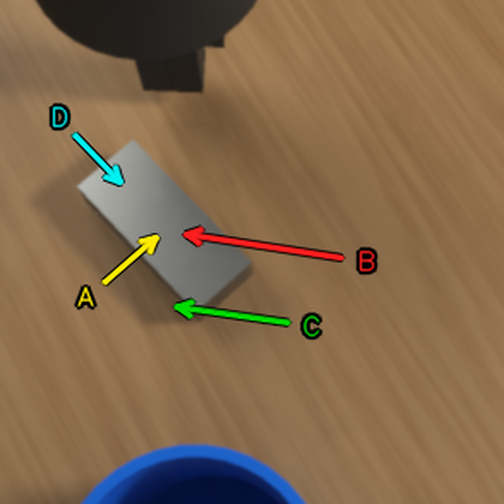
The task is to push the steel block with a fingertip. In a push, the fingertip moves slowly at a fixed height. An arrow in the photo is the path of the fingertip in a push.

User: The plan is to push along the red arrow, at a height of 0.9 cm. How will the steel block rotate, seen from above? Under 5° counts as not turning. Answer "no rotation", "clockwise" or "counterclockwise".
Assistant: clockwise
